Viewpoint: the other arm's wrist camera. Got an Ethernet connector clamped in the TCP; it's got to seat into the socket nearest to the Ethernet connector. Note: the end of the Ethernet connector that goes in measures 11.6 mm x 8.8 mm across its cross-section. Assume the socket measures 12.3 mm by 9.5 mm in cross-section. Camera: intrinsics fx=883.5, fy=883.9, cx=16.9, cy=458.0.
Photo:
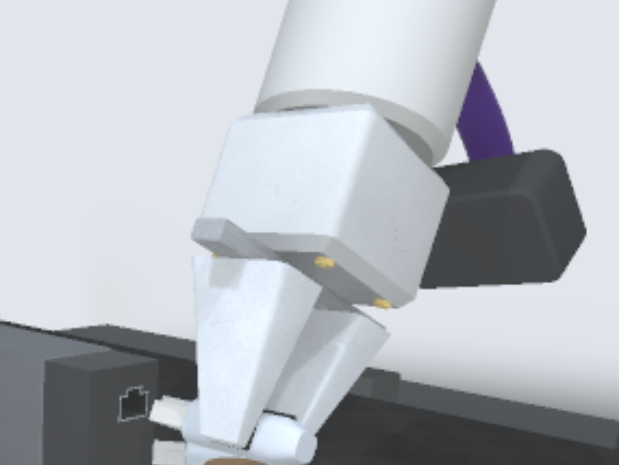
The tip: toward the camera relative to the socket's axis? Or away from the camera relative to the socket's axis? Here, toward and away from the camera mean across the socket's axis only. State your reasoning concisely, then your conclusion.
Tip at (162, 413), socket at (133, 406)
Gap along the axis ≈ 9.2 mm
Pushed straight in, it lands at (141, 408)
Its miss has a component of 7.9 px away from the camera
Scale that way ≈ 1.99 px/mm
Offset = 7.9 / 1.99 = 4.0 mm
=> away
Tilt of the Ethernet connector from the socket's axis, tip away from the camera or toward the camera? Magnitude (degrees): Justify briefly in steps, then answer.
If it were straight, the Ethernet connector would be seen about 51° from end-on
It's seen about 50° from end-on
Its tail end leans 51 - 50 = 1° toward the camera, so its tip points away from the camera
=> away, 1°
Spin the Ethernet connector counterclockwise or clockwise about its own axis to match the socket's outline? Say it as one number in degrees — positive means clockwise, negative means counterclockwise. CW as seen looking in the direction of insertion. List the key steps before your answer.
Across its tip, its midline runs from (158, 426) to (166, 400)
Matched to the socket, that would run from (161, 427) to (163, 400)
So it's rolled about 23° clockwise
=> -23
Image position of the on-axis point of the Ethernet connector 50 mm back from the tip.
(296, 445)
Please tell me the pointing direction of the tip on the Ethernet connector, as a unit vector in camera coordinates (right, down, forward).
[-0.63, -0.22, 0.75]
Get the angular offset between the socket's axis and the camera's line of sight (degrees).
49°
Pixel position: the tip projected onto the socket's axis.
(154, 412)
